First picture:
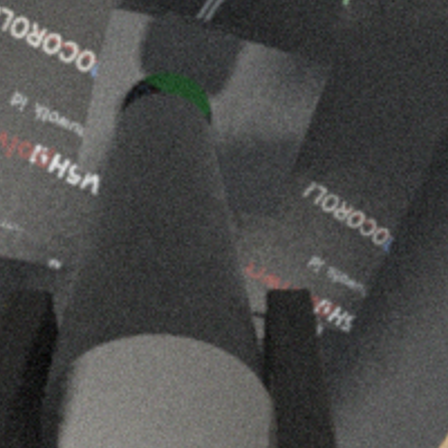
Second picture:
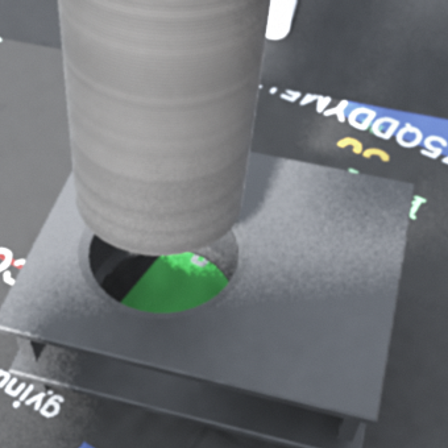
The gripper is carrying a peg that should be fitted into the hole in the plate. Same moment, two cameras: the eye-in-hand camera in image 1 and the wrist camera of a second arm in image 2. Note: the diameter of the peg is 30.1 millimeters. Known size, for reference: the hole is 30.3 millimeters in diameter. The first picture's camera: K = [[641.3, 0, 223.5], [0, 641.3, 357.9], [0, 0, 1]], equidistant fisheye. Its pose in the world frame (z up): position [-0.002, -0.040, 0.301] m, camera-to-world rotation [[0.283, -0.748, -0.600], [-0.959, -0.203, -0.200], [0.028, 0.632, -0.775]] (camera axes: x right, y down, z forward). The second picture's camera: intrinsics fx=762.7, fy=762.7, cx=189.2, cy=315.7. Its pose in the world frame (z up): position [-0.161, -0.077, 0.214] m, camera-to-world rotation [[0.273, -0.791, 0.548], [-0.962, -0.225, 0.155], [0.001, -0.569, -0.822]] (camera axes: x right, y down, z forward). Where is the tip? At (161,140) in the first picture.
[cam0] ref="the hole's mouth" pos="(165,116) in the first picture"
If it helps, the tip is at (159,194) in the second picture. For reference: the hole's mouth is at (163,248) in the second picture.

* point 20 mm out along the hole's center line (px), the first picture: (161,136)
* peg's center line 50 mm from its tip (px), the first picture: (160,198)
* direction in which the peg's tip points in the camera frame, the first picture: [-0.08, -0.58, 0.81]
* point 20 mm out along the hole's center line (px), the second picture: (160,176)
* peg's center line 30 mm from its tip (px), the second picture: (163,44)
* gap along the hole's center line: 17.6 mm
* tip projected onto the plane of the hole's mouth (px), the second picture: (162,256)
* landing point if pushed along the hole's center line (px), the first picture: (165,122)
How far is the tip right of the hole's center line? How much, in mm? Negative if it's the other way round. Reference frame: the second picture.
-0.3
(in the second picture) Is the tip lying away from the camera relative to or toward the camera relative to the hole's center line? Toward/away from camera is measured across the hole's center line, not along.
toward
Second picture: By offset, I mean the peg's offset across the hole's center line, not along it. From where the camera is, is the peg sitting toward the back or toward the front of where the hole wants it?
front
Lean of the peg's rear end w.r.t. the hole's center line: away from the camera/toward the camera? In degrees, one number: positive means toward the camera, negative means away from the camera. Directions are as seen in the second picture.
-4
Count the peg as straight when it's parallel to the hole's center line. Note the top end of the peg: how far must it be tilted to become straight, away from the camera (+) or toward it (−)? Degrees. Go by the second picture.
-4°
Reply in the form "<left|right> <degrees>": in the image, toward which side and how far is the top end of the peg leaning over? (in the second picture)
right 3
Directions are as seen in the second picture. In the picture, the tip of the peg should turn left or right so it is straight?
right
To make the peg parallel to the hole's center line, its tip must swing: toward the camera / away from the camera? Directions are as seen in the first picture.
toward
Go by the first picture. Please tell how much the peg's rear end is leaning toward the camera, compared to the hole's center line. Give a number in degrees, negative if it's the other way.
4
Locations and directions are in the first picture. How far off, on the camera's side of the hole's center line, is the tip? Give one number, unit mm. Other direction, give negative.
-2.1
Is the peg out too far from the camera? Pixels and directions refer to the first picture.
Yes
